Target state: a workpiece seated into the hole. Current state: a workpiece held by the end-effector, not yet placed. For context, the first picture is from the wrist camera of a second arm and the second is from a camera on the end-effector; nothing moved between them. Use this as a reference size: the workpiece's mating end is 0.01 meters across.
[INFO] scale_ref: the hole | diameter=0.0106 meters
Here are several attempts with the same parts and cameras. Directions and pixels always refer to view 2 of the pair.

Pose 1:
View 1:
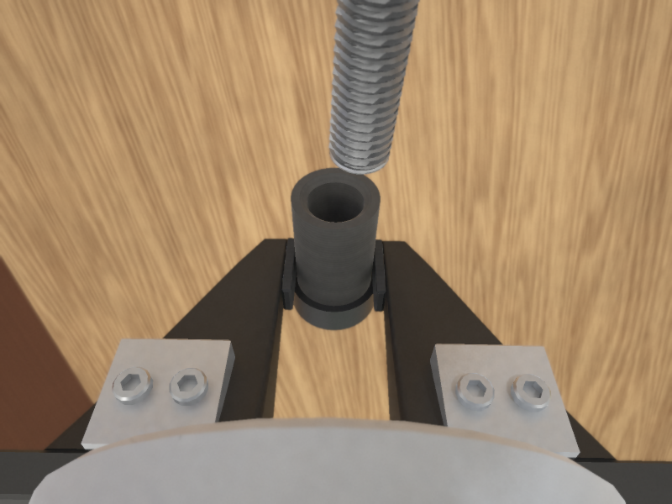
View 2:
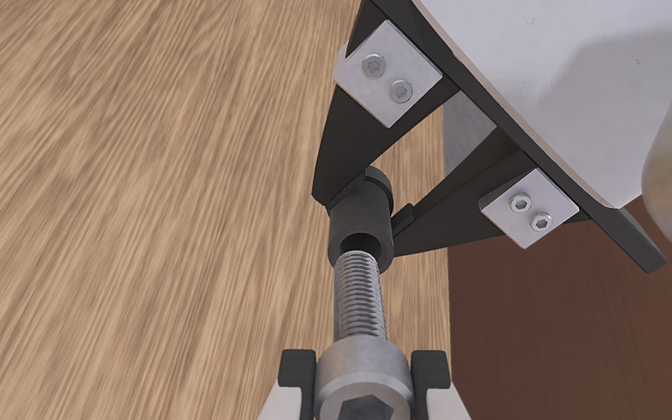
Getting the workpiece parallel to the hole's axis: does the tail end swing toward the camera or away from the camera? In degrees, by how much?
away, 5°

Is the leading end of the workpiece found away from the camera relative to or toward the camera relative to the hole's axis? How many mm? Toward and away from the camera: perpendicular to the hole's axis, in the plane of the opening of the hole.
toward, 4 mm
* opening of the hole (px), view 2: [360, 253]
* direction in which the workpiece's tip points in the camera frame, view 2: [0.00, -0.43, 0.90]
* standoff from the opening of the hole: 11 mm

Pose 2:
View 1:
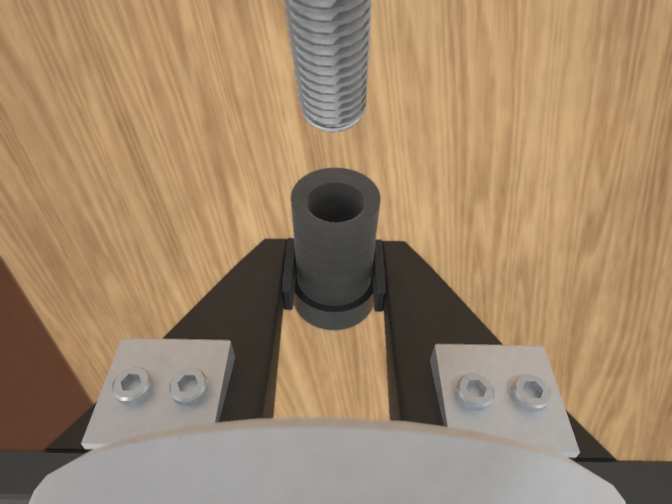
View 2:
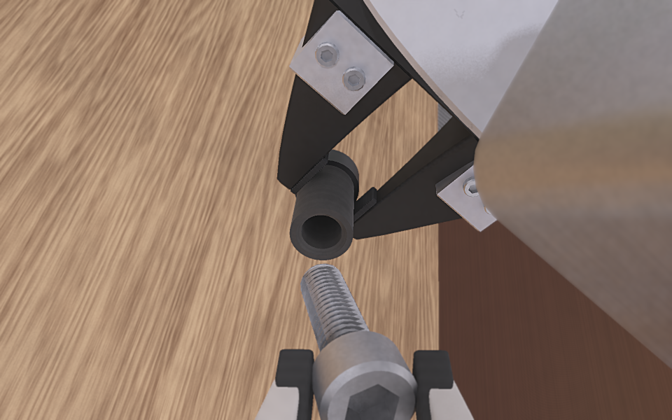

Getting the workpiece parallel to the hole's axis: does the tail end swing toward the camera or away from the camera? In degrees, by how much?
away, 14°

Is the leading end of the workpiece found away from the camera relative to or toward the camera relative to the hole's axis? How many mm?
toward, 1 mm
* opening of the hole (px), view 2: [321, 235]
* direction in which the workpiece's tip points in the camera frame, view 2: [-0.21, -0.32, 0.92]
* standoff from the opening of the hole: 19 mm
